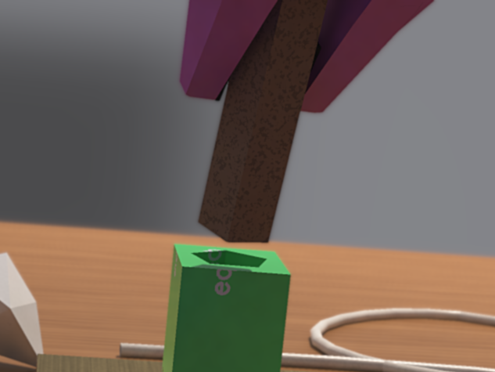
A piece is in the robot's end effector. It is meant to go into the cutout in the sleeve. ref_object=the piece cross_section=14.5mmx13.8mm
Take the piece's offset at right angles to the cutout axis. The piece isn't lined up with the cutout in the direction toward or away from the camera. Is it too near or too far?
Too near

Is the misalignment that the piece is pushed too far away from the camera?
No

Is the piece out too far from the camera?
No

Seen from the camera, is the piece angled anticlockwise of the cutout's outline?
Yes

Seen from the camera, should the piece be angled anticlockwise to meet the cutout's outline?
No

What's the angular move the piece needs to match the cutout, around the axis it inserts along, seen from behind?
19 degrees clockwise

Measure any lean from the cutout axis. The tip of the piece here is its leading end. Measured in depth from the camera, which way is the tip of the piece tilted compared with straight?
Away from the camera

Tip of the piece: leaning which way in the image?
Left

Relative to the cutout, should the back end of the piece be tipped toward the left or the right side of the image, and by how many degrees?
Toward the left side, 7 degrees

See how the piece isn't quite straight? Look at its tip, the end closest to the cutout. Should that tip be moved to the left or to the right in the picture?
Right
